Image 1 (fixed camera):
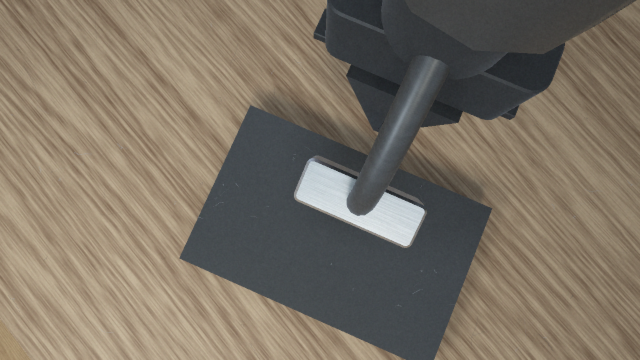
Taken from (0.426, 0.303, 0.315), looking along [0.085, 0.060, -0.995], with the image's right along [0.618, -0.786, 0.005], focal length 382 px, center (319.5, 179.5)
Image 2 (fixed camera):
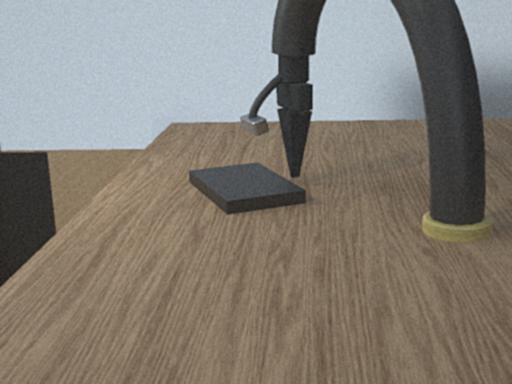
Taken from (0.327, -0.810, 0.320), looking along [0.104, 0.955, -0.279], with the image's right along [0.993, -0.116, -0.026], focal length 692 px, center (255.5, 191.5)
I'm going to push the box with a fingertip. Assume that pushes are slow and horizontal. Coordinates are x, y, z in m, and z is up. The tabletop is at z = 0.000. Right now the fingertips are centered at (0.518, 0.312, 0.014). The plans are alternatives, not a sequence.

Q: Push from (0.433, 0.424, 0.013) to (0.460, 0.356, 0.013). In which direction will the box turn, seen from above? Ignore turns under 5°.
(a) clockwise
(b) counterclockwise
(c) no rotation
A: a

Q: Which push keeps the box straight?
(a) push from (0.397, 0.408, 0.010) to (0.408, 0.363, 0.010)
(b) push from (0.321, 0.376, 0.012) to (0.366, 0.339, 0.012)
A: (a)

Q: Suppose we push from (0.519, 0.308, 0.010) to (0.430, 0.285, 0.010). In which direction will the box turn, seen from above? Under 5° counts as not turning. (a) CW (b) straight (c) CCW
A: b

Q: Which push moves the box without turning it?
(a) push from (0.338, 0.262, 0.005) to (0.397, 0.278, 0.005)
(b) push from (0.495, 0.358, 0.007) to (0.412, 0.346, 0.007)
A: (a)

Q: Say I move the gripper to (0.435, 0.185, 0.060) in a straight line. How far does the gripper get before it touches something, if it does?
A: All the way

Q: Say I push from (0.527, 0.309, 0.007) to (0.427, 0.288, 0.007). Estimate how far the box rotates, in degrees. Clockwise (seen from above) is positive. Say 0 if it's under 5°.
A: 0

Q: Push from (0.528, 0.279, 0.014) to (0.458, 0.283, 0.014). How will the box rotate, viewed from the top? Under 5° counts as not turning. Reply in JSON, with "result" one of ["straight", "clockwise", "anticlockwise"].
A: {"result": "straight"}

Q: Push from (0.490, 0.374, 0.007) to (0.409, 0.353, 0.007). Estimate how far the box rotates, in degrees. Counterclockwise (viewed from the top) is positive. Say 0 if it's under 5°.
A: 26

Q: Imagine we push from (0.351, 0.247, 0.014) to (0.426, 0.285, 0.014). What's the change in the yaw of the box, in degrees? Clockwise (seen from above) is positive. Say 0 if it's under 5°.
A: 0

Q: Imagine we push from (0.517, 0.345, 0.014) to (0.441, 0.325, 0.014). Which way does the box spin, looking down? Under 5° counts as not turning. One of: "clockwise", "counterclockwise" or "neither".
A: counterclockwise

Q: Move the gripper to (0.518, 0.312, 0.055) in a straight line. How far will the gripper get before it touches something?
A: All the way

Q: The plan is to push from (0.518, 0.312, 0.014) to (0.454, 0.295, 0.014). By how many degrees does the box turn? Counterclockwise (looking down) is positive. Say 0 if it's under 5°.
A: 0
